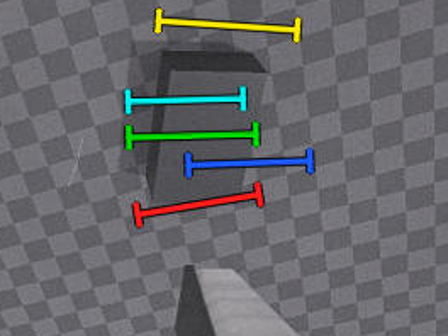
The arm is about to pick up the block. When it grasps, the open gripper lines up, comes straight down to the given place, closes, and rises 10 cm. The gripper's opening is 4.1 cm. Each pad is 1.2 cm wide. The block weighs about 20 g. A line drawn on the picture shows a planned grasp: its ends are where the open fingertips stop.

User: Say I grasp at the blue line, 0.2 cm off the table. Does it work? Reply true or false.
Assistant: false
